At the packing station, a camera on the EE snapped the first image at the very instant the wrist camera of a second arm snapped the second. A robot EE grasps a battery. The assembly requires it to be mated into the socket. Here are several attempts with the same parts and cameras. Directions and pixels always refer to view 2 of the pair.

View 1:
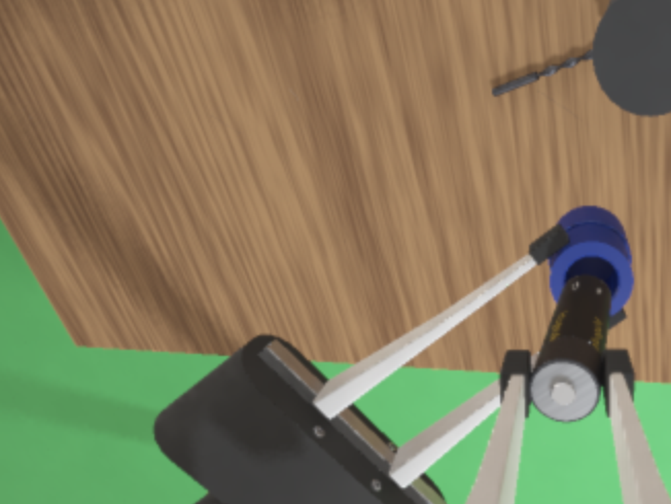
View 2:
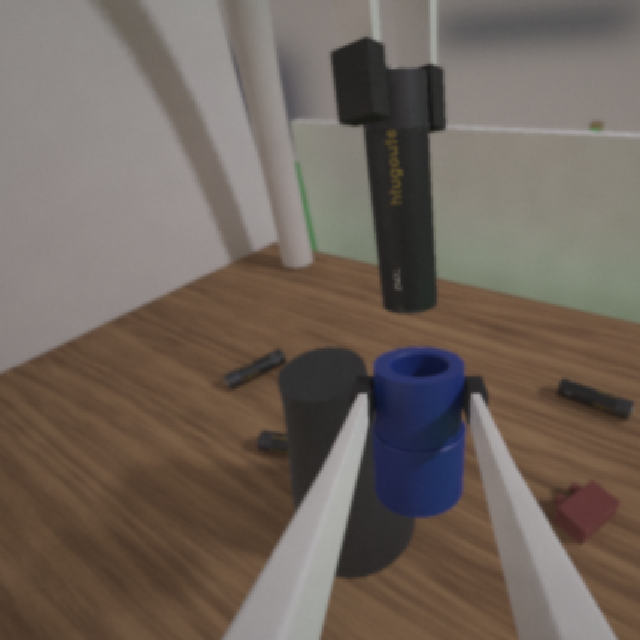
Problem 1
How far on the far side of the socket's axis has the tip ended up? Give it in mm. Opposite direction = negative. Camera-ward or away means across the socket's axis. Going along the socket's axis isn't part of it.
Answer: -0.9
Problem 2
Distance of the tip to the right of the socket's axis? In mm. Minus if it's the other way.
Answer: -2.9
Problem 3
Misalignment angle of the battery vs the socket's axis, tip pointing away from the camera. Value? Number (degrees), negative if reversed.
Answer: 4
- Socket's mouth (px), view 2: (419, 363)

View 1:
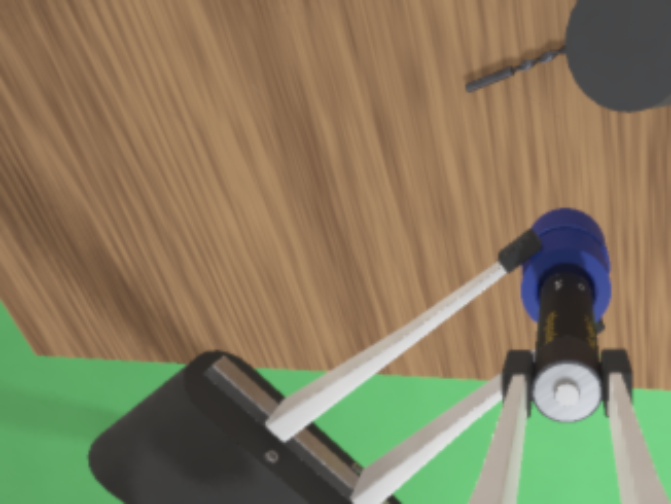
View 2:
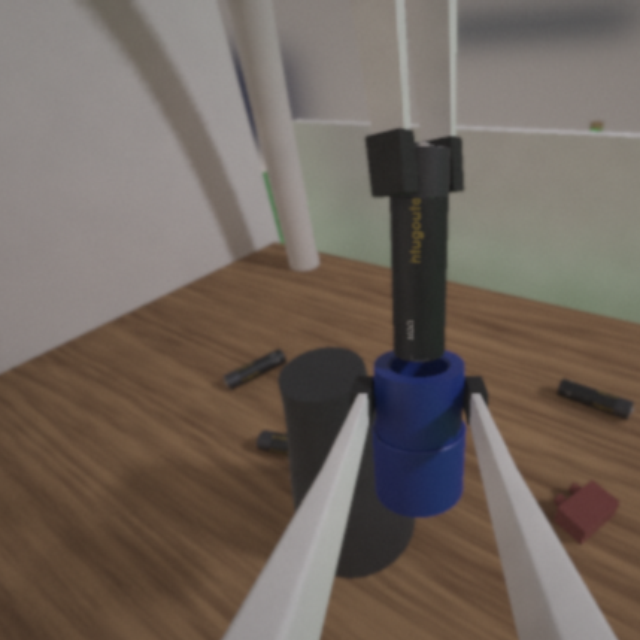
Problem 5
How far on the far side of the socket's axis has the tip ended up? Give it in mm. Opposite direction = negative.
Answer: 0.0
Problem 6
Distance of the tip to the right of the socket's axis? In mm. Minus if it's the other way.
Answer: 0.0
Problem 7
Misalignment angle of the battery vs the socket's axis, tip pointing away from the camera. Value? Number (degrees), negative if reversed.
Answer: 0
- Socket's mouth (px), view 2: (419, 363)

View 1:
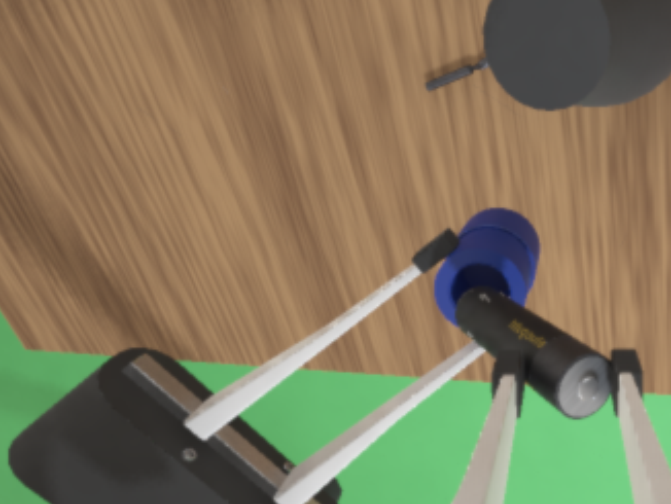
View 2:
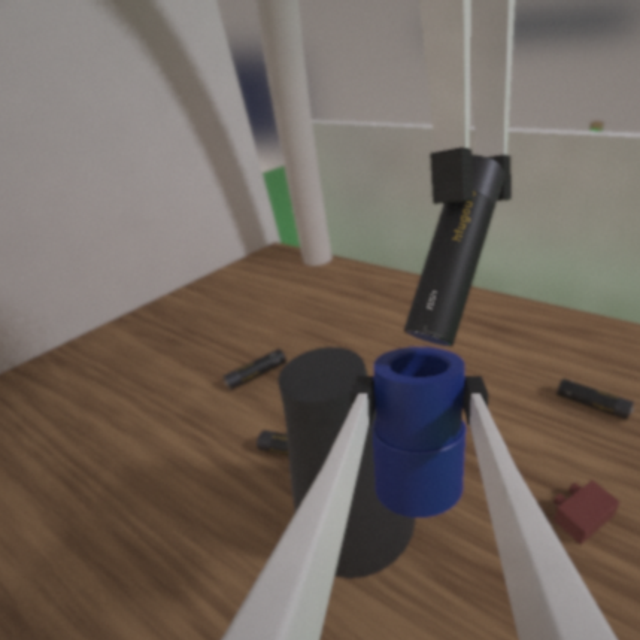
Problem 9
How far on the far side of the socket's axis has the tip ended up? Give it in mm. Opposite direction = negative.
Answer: -0.6
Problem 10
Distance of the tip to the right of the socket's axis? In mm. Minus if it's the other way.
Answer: 3.1
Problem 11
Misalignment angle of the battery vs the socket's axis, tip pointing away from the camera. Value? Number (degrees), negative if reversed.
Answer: -29
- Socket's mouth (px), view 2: (419, 363)

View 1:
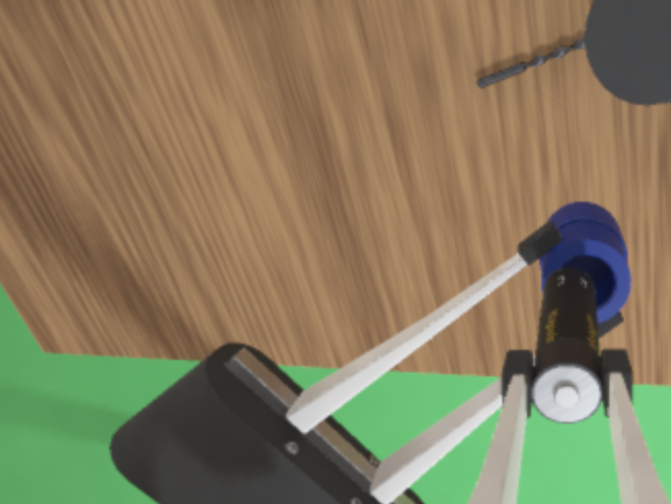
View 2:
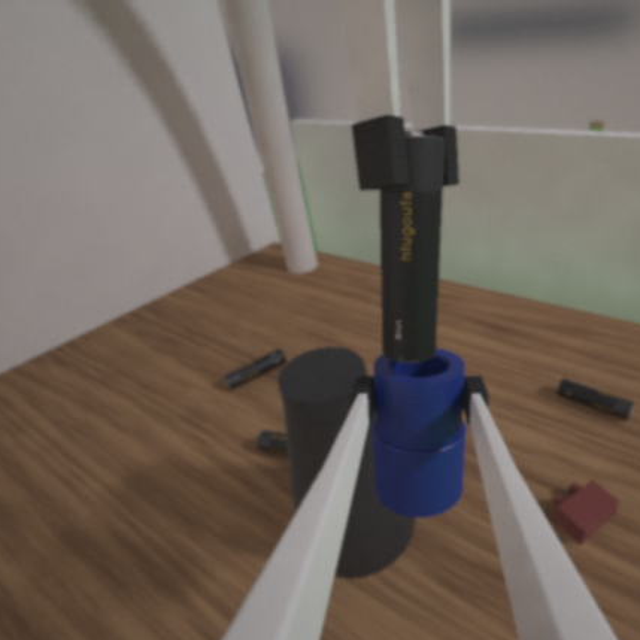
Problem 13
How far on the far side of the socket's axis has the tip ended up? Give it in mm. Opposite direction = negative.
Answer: -5.1
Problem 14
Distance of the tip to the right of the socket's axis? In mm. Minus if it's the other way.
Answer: -3.5
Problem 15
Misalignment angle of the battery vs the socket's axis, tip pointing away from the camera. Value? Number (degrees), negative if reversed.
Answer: 2
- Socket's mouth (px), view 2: (419, 363)

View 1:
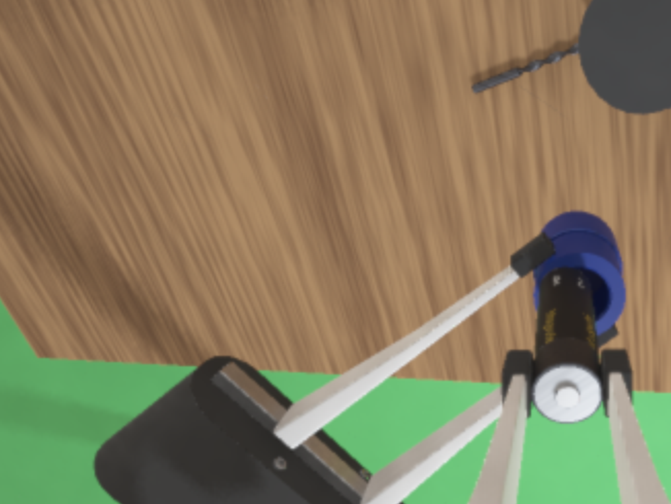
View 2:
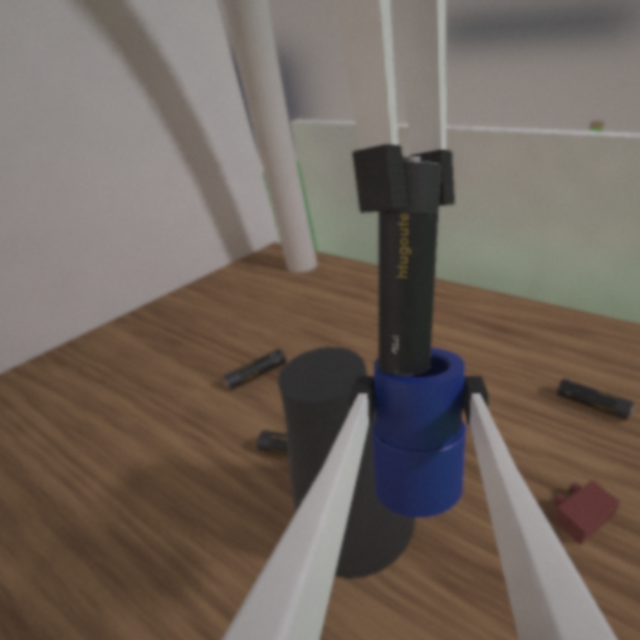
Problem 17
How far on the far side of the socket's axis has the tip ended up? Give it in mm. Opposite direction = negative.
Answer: -2.5
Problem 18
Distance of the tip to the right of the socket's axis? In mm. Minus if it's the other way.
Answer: -5.3
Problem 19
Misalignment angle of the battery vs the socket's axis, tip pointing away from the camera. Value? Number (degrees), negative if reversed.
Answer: 1
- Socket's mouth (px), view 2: (419, 363)

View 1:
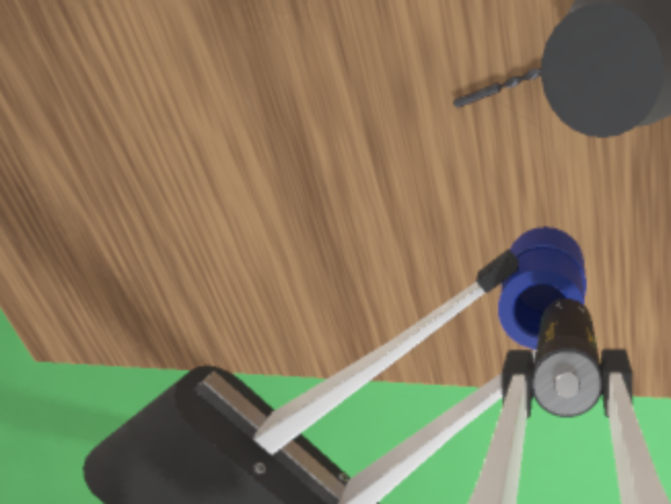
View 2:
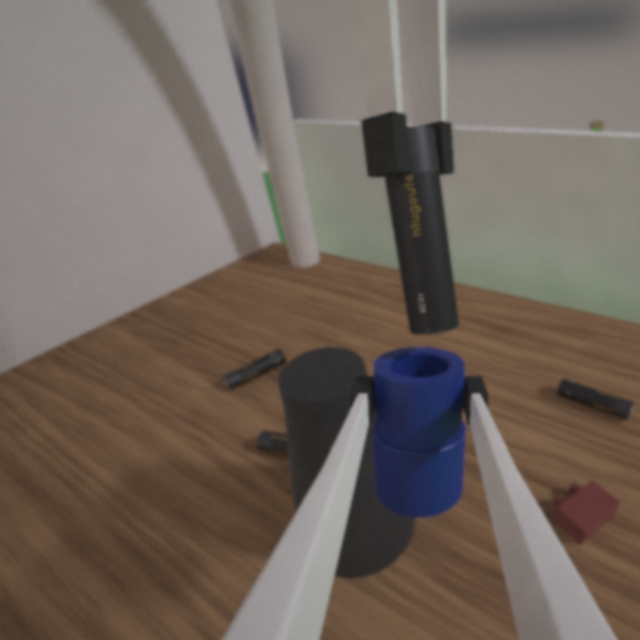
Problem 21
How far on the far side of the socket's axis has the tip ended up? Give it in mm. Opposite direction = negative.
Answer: 7.6
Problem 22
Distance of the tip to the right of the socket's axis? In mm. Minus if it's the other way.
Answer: 5.5
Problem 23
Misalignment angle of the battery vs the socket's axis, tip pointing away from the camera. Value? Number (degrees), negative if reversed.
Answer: -6
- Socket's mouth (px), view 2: (419, 363)
